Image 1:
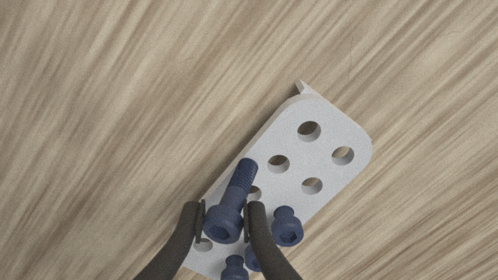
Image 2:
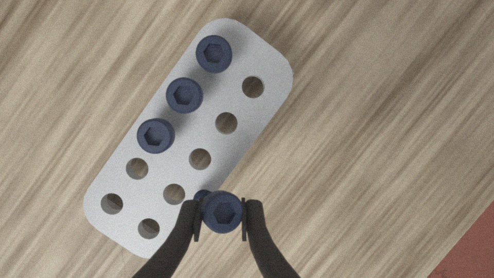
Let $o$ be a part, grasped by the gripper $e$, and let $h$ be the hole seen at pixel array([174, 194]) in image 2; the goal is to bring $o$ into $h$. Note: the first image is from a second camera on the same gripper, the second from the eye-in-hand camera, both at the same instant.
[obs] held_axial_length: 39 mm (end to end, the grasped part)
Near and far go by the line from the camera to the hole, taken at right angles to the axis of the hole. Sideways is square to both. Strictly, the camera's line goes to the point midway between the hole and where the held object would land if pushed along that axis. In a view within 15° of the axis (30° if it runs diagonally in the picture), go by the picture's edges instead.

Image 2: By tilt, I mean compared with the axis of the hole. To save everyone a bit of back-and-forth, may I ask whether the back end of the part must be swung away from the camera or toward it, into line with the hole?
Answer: Away
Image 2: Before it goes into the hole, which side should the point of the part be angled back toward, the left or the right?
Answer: It should be angled back toward the right.
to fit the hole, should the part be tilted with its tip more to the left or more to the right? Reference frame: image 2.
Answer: right
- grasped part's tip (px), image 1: (248, 165)
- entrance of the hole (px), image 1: (278, 164)
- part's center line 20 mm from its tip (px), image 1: (235, 195)
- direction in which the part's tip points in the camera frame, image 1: [0.27, -0.58, 0.76]
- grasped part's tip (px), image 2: (203, 199)
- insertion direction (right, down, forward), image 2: [-0.04, -0.12, 0.99]
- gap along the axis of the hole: 3.1 mm
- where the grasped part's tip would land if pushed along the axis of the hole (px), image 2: (203, 197)
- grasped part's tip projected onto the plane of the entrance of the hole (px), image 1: (248, 161)
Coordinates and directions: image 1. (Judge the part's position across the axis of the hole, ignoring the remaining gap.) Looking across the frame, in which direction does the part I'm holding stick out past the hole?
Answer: To the left.
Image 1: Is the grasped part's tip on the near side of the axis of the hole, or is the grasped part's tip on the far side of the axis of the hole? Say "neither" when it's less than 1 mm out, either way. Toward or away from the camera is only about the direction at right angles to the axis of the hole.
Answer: near side
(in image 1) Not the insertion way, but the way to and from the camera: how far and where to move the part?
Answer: 3.7 mm farther from the camera
